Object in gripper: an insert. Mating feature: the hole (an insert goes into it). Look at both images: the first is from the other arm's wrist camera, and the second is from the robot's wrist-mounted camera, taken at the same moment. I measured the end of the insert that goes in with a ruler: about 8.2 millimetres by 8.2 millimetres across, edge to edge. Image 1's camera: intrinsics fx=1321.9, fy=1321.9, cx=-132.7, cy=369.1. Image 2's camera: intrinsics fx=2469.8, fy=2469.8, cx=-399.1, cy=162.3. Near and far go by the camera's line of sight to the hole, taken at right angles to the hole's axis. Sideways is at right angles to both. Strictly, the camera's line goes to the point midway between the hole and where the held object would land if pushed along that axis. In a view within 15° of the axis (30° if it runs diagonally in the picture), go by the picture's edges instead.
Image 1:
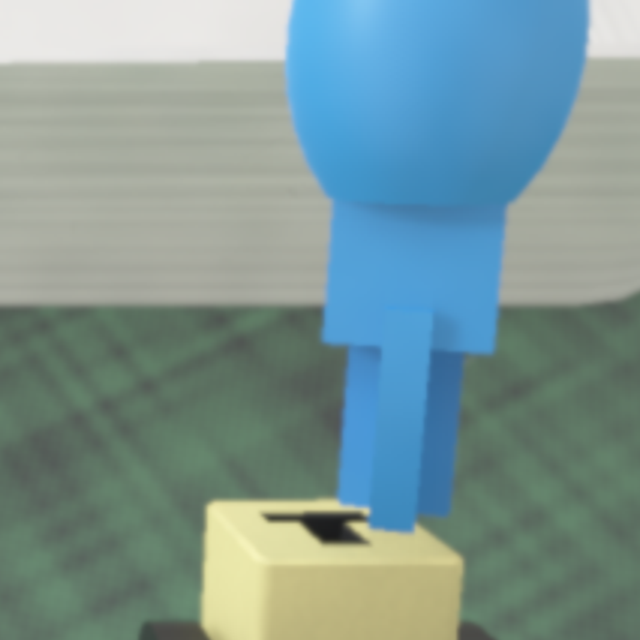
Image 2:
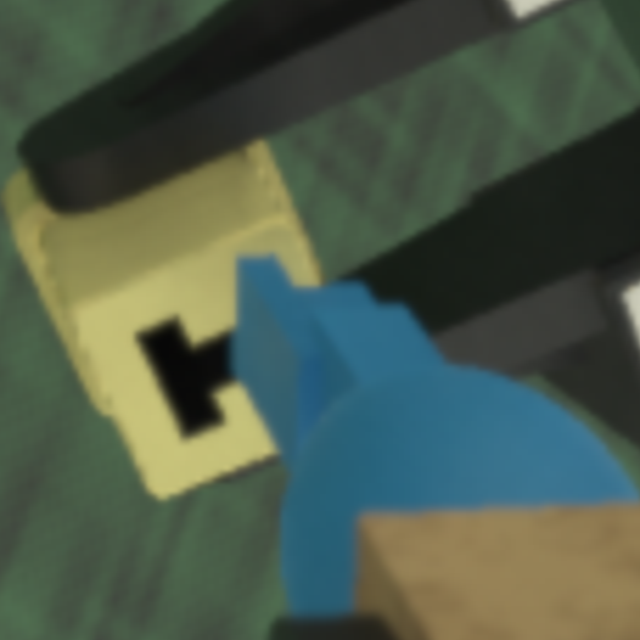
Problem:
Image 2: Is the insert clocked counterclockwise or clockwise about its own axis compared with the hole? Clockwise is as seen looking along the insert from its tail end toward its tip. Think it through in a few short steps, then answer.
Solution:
Across its tip, its midline runs from (236, 311) to (356, 305)
Matched to the hole, that would run from (240, 332) to (352, 283)
So it's rolled about 23° clockwise
=> Clockwise
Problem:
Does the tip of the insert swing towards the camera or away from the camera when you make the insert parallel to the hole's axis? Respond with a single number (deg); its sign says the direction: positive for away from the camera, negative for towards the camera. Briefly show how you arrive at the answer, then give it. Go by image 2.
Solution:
If it were straight, the insert would be seen about 27° from end-on
It's seen about 27° from end-on
Its tail end leans 27 - 27 = 0°
=> 0
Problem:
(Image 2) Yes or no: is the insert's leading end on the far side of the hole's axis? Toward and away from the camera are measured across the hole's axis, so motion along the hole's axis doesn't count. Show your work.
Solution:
Image 2: tip at (296, 308), hole at (220, 361)
Image 1: tip at (392, 516), hole at (327, 527)
Let g be the gap along the axis, d the offset away from image 2's camera, and s the offset to the right in image 2
s ≈ 6.0 mm
In image 2 it looks -1.1 mm out along the axis: 0.46 g + 0.89 d - 0.03 s = -1.1
In image 1 it looks 1.3 mm out along the axis: 0.96 g - 0.12 d - 0.26 s = 1.3
Solving: g = 2.7 mm, d = -2.4 mm
=> No
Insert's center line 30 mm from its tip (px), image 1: (424, 123)
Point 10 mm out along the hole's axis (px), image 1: (335, 408)
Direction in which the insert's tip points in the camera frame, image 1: [0.00, 0.98, 0.20]
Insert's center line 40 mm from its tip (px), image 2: (494, 616)
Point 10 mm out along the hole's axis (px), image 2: (253, 427)
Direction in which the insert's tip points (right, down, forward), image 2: [0.02, -0.33, 0.94]
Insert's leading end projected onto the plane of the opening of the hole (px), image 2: (286, 292)
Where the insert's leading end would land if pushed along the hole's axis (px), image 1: (389, 550)
